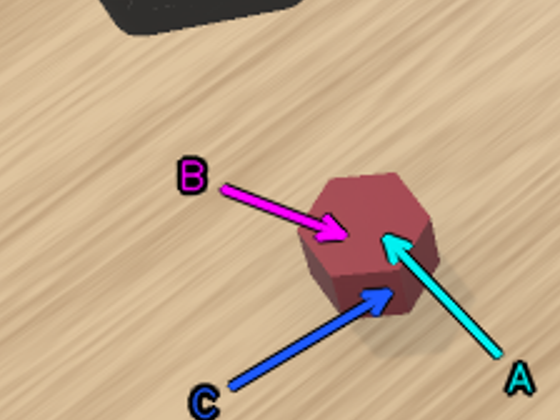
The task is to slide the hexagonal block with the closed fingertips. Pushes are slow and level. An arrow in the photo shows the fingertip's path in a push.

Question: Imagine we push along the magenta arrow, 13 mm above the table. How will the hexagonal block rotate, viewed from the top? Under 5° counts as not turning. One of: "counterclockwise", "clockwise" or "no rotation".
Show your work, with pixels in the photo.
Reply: The push goes from (224, 189) to (341, 234).
In the photo, it goes mostly right.
The center of mass is at (369, 246).
The push's line passes through the center of mass.
Pushing right, through the center of mass, slides it with almost no turn.
Answer: no rotation
